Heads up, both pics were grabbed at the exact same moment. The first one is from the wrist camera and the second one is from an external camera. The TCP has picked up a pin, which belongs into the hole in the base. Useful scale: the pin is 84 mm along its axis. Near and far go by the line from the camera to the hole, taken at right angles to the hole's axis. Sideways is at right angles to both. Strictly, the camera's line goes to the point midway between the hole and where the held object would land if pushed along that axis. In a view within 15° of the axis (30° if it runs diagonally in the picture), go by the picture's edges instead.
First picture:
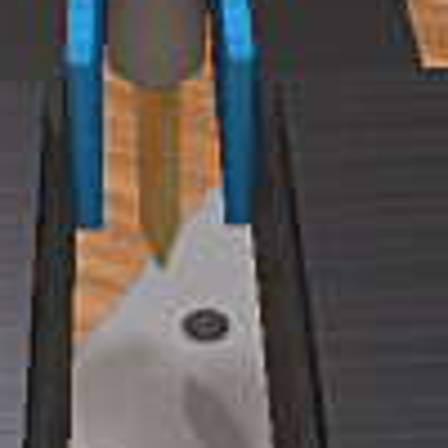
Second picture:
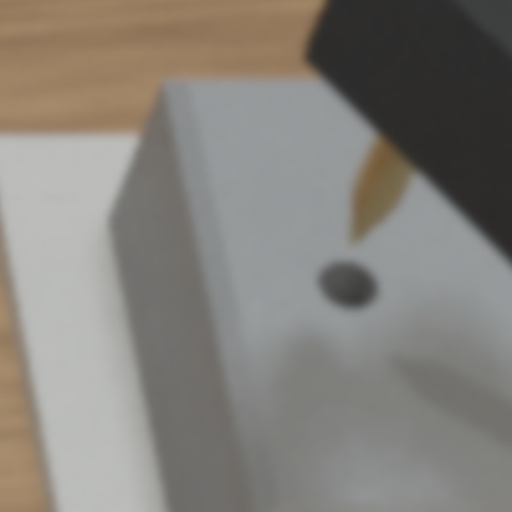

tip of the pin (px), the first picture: [161, 268]
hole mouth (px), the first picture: [205, 326]
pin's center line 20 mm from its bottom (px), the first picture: [158, 139]
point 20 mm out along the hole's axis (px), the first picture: [206, 207]
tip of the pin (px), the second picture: [352, 242]
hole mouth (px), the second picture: [348, 285]
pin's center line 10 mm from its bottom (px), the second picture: [384, 175]
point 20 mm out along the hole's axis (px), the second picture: [411, 153]
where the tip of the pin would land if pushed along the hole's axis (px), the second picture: [317, 318]
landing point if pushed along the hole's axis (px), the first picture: [163, 335]
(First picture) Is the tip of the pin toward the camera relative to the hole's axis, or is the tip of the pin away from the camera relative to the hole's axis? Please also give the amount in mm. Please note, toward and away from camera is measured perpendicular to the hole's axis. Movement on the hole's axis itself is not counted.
2 mm toward
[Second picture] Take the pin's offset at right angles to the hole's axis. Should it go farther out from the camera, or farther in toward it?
Farther out from the camera, 5 mm.
